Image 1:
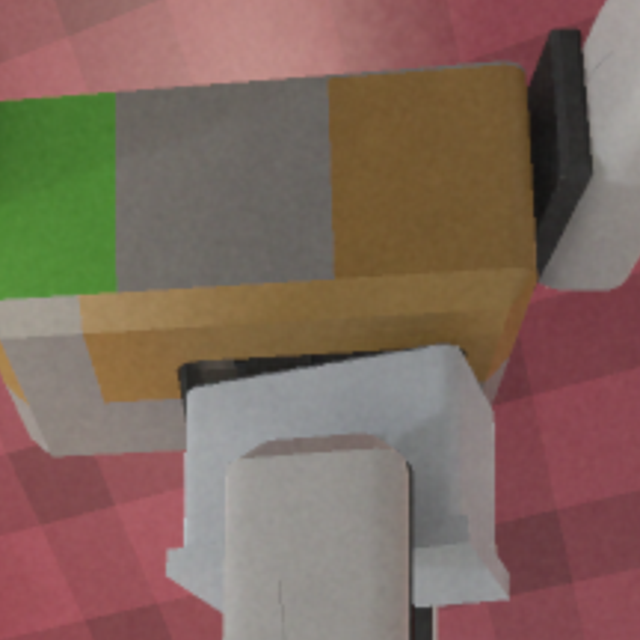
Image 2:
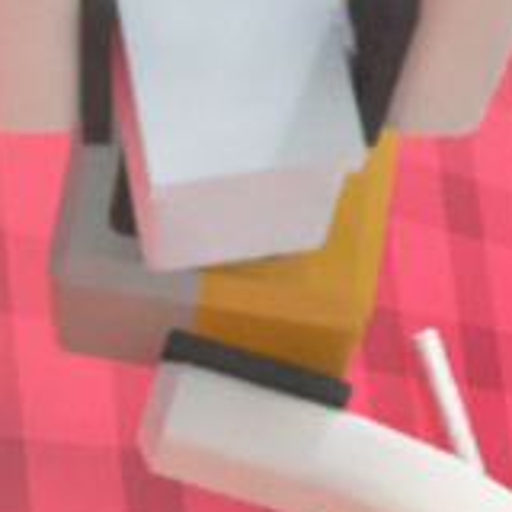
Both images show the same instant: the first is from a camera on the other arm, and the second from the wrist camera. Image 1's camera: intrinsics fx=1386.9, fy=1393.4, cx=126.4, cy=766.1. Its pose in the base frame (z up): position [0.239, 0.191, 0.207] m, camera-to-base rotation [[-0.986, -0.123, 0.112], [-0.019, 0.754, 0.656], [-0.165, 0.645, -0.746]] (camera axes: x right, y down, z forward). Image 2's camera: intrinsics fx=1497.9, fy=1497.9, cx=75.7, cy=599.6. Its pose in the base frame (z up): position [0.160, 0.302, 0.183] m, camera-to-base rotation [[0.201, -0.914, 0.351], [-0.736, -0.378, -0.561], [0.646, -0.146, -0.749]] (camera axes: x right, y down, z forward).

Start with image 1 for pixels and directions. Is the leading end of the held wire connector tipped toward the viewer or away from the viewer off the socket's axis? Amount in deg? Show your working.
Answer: Leading end at (342, 401)
10 mm back along its center line: (341, 525)
If it were straight, that would be at (346, 525)
The difference has a component of 0.3 px toward the viewer
At about 4.13 px/mm, that's 0.3 / 4.13 = 0.1 mm
Its tail end leans asin(0.1 / 10) = 1° that way, so its leading end points away from the viewer
So: Away, 1°
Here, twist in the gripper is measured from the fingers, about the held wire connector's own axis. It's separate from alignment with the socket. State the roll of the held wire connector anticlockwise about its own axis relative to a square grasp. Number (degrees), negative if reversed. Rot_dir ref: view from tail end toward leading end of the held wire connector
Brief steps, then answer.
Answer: Across its leading end, its midline runs from (216, 421) to (478, 380)
Square in the fingers, that would run from (210, 413) to (481, 389)
So it's rolled about 10° anticlockwise
So: +10
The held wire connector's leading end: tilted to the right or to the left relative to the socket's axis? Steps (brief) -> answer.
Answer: Leading end at (342, 401)
10 mm back along its center line: (341, 525)
If it were straight, that would be at (346, 525)
The difference has a component of 4.8 px to the left
At about 13.2 px/mm, that's 4.8 / 13.2 = 0.4 mm
Its tail end leans asin(0.4 / 10) = 2° that way, so its leading end points to the right
So: Right
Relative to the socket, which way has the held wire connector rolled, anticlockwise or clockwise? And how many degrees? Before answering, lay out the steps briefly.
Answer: Across its leading end, its midline runs from (216, 421) to (478, 380)
Matched to the socket, that would run from (207, 404) to (480, 399)
So it's rolled about 19° anticlockwise
So: Anticlockwise, 19°
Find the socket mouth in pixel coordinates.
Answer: (318, 395)
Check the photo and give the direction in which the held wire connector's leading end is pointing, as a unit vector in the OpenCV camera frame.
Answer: [0.03, -0.99, 0.15]
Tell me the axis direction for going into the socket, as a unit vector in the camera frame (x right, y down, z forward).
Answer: [-0.01, -0.99, 0.15]
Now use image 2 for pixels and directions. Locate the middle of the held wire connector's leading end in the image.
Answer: (214, 144)
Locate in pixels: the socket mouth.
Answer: (217, 127)
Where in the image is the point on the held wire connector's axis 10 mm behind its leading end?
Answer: (224, 70)
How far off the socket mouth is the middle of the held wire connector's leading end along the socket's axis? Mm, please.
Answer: 0.6 mm
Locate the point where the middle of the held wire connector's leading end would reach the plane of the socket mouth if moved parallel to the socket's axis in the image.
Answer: (213, 148)
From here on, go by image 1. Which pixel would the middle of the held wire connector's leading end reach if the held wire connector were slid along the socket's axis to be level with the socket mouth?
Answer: (341, 394)
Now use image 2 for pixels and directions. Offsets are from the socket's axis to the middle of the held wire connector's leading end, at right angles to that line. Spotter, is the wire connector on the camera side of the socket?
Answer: Yes
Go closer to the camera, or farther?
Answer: Farther.
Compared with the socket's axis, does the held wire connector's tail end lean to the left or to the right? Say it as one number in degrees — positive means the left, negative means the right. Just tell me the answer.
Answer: 0
